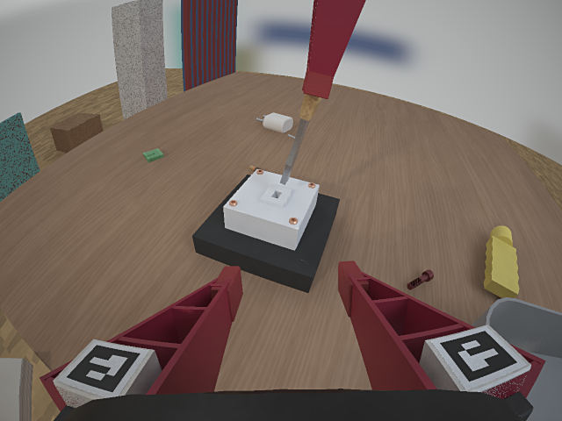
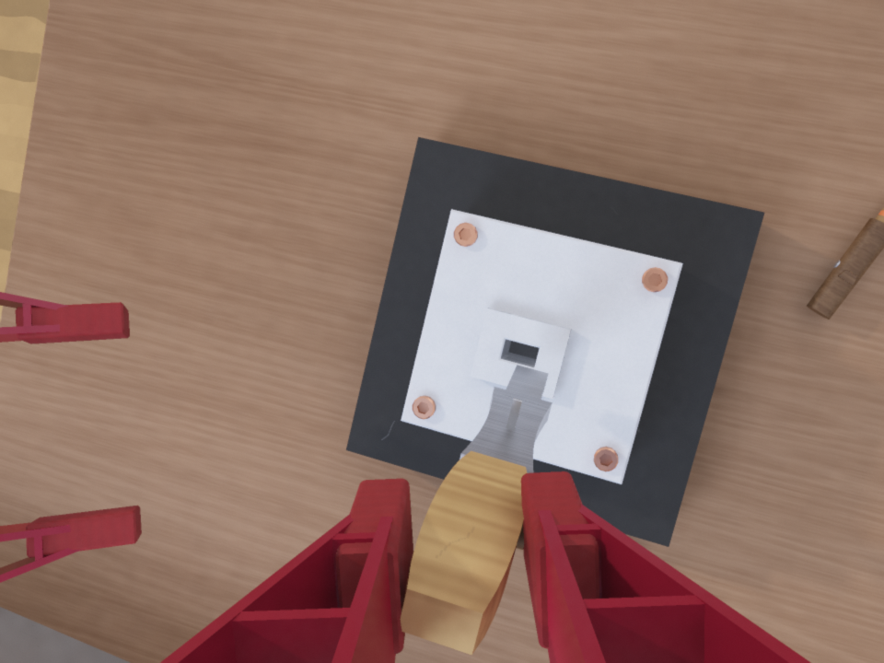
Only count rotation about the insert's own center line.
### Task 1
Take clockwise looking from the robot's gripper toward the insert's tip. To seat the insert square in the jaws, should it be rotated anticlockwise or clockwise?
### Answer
anticlockwise
